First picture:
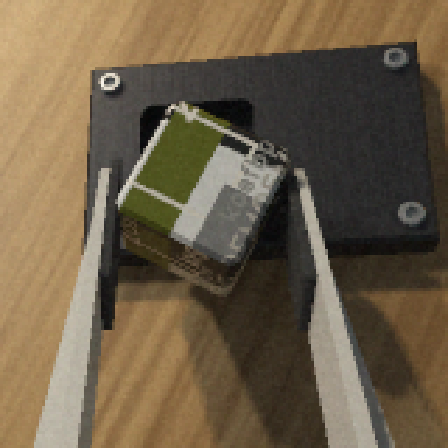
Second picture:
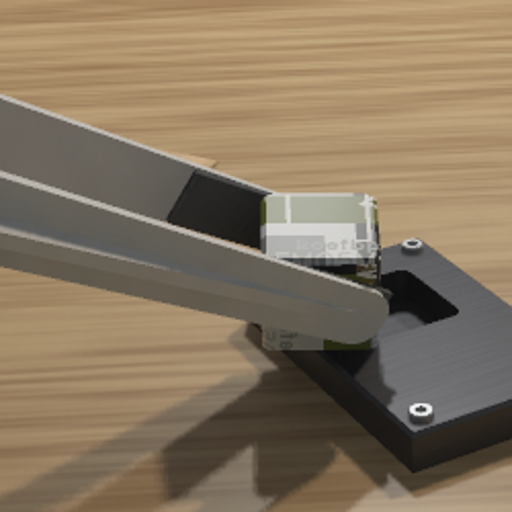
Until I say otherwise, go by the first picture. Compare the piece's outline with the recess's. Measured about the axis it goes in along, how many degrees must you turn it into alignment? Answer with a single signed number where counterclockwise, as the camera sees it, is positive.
+27 degrees

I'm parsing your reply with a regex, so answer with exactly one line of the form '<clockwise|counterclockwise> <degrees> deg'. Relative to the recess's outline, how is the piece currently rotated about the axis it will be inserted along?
clockwise 27 deg

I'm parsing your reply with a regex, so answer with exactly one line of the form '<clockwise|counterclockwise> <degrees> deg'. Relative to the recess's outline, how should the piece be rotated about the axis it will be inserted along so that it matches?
counterclockwise 27 deg

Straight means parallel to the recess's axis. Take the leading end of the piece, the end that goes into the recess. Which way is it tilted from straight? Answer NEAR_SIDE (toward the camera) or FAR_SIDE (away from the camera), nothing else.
FAR_SIDE

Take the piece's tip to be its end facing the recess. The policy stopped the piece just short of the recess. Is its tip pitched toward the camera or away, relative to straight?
Its tip is pitched away from the camera.

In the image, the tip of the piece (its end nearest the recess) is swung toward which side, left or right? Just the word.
left

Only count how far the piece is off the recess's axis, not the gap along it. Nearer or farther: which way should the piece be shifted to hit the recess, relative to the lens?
Farther

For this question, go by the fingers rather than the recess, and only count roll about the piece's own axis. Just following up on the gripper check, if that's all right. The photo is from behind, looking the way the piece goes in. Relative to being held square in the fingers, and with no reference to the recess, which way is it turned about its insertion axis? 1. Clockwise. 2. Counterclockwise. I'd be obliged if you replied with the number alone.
1

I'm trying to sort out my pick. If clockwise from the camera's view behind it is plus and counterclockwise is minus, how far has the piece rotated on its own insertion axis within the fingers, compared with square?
27°

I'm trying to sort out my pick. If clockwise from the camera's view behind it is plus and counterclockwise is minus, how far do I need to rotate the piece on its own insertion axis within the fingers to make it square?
-27°
